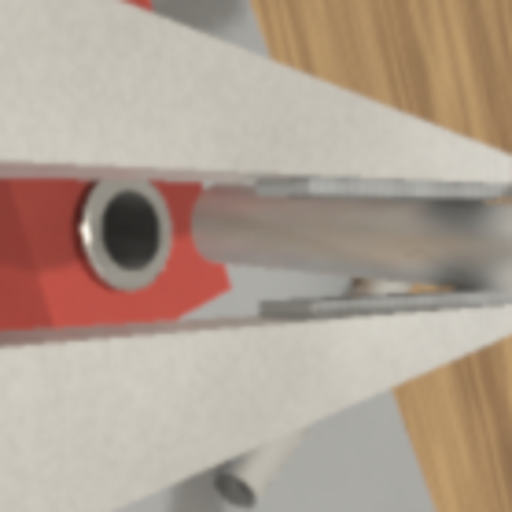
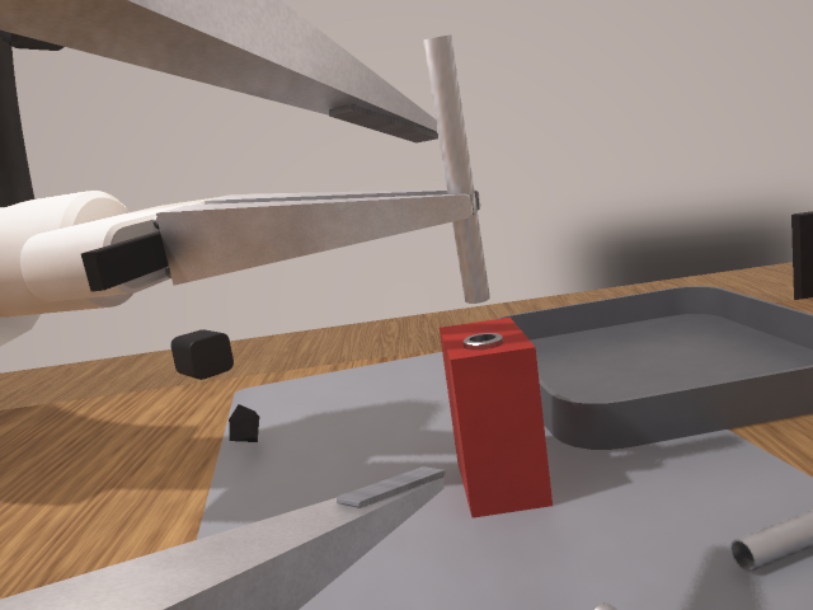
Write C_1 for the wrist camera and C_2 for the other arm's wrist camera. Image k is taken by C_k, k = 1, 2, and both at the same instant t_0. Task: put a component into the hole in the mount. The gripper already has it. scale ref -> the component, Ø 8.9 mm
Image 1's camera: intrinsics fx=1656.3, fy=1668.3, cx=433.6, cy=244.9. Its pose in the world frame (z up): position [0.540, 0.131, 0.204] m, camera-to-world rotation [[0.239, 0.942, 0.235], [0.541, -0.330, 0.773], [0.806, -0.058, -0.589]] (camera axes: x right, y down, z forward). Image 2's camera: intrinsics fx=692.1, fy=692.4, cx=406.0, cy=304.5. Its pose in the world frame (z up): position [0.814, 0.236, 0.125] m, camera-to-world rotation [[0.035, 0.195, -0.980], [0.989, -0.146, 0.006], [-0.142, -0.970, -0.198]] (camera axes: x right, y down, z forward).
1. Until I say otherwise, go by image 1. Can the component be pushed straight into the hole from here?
Not yet. Tilt the component's rear end 7° toward the top of the picture, pivoting on its tip. Then push it straight in.
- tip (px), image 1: (219, 222)
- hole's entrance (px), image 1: (131, 230)
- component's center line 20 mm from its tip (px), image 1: (357, 235)
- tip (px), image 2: (477, 299)
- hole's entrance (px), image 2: (482, 337)
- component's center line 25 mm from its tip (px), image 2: (466, 230)
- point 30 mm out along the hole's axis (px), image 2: (472, 254)
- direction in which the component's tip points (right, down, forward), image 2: [0.18, 0.93, 0.32]
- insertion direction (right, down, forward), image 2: [0.14, 0.97, 0.20]
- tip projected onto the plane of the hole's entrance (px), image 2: (482, 338)
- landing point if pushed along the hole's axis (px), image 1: (130, 230)

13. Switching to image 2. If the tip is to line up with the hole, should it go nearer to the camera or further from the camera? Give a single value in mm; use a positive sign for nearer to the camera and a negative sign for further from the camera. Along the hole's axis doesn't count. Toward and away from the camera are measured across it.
0
